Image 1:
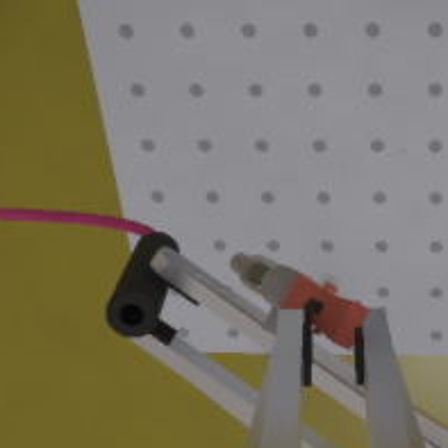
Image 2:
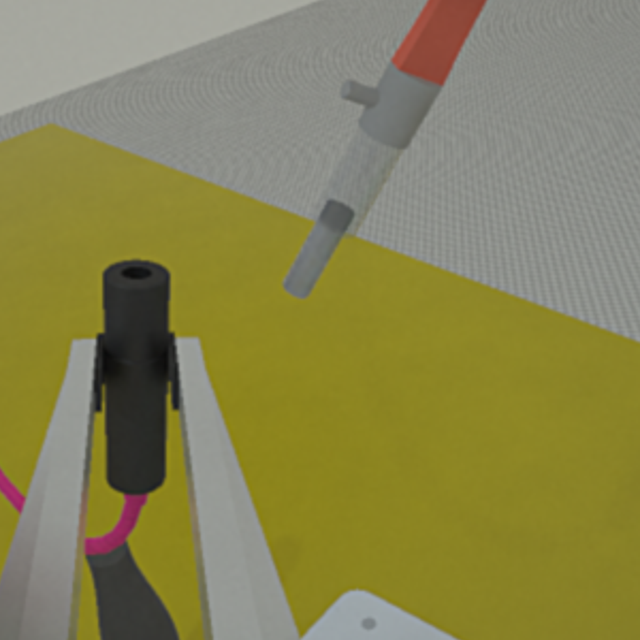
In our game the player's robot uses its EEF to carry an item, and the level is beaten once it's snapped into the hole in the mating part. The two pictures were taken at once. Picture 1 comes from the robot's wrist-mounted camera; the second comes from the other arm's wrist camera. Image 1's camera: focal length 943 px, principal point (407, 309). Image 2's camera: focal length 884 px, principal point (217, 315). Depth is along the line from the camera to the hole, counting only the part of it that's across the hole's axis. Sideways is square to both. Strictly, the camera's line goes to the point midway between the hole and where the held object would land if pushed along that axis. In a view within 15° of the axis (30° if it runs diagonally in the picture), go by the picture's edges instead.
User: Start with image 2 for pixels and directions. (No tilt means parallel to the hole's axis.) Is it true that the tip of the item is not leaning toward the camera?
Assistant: Yes
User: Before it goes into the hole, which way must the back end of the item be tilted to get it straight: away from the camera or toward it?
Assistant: The back end must be tilted 7° away from the camera.
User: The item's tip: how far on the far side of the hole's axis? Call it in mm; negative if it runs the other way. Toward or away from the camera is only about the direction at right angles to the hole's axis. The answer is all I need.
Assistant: -10.2
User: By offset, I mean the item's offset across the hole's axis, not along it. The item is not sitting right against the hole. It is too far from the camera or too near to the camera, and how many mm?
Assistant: Too near to the camera, by 10.2 mm.
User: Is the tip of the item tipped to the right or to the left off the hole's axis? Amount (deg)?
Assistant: 20° left
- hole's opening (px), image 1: (131, 315)
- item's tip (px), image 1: (240, 263)
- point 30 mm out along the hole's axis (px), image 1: (109, 367)
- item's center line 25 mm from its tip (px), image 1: (270, 280)
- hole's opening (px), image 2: (136, 272)
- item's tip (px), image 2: (295, 289)
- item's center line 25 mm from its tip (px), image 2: (361, 172)
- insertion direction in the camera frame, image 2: [-0.05, 0.88, 0.46]
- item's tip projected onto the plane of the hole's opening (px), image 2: (294, 304)
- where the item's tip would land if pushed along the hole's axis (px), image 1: (240, 259)
